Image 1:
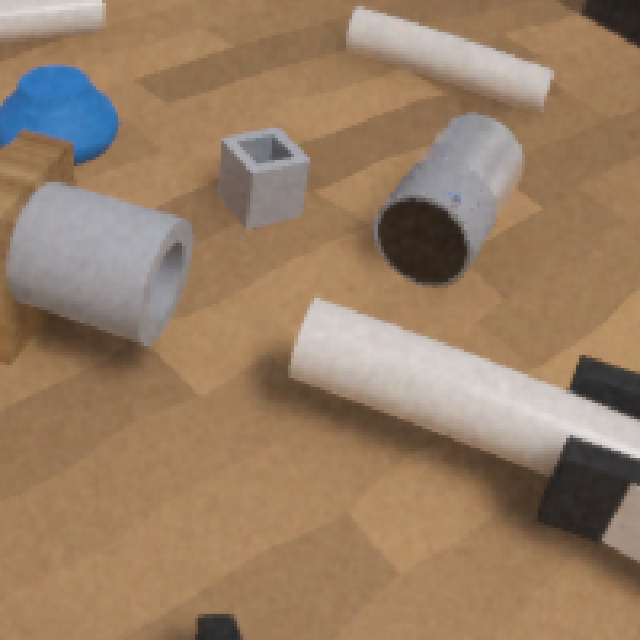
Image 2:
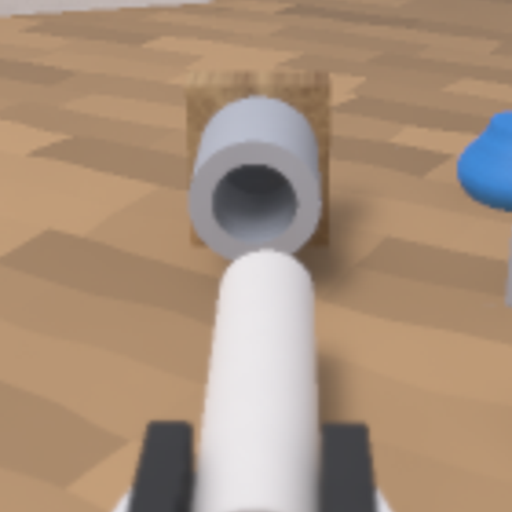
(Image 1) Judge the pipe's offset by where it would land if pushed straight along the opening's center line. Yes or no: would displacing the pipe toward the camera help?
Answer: Yes

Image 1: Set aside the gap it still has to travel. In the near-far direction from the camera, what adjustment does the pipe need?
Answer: Move it nearer the camera.

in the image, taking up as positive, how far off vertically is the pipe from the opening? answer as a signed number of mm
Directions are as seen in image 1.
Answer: -2 mm

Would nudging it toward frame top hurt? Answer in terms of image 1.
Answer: No

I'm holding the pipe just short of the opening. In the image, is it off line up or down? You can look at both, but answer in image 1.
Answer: down
